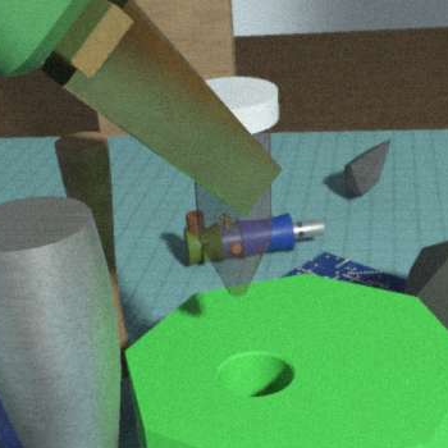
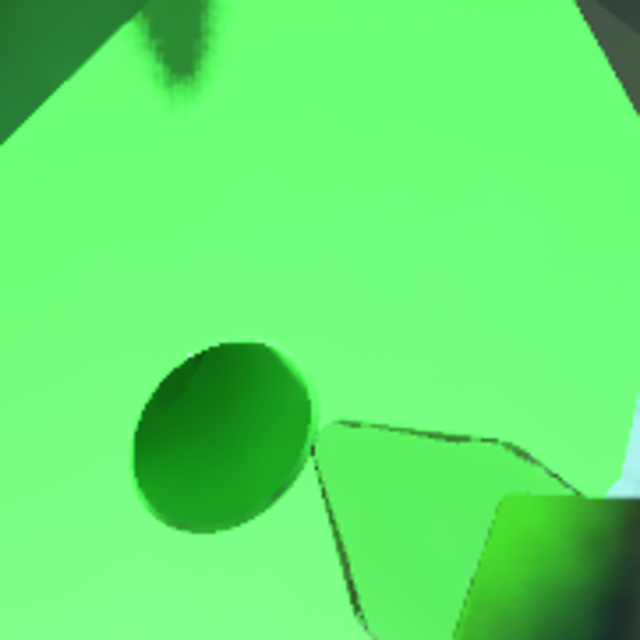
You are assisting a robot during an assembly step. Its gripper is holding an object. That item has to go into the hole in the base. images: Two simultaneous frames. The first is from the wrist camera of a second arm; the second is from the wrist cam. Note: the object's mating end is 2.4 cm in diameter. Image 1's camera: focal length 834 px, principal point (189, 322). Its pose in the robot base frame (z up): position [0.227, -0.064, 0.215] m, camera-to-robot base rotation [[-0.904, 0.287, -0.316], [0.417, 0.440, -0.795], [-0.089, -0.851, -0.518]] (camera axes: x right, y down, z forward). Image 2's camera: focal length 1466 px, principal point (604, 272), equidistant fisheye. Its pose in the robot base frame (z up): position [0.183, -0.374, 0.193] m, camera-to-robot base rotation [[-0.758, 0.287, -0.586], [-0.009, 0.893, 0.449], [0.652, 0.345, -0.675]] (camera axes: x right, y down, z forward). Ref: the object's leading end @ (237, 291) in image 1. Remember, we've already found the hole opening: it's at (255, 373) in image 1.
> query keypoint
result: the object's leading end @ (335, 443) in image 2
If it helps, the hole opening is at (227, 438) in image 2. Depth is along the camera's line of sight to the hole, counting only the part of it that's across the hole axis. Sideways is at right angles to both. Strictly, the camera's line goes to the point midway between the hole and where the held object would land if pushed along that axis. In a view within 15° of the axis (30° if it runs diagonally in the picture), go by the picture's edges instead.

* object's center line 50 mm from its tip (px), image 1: (231, 153)
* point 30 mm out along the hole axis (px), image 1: (250, 297)
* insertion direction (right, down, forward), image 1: [0.09, 0.85, 0.52]
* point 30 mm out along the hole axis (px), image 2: (354, 554)
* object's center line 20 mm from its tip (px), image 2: (441, 538)
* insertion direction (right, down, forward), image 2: [-0.65, -0.35, 0.67]
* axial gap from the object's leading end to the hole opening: 26.1 mm
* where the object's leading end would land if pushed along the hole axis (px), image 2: (223, 350)
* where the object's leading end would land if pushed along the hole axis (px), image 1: (241, 355)
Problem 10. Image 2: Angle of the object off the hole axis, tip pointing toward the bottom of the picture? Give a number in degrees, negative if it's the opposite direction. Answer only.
-2
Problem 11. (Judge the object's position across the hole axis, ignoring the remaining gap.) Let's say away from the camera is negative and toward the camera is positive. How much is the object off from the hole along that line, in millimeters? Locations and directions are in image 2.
+9.4 mm
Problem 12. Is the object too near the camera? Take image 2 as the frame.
Yes
